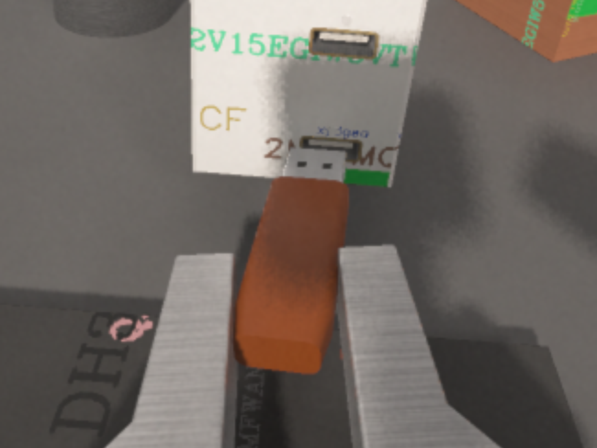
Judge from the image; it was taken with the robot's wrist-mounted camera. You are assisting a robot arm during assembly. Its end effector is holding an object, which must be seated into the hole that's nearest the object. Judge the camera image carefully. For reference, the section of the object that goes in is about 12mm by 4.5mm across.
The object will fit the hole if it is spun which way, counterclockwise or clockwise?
clockwise

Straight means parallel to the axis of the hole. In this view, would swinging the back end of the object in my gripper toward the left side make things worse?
Yes

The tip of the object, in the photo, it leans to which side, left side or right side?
right

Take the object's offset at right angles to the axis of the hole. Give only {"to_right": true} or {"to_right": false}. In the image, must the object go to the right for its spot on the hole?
{"to_right": true}

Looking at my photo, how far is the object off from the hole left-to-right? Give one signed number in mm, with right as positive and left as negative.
-3 mm
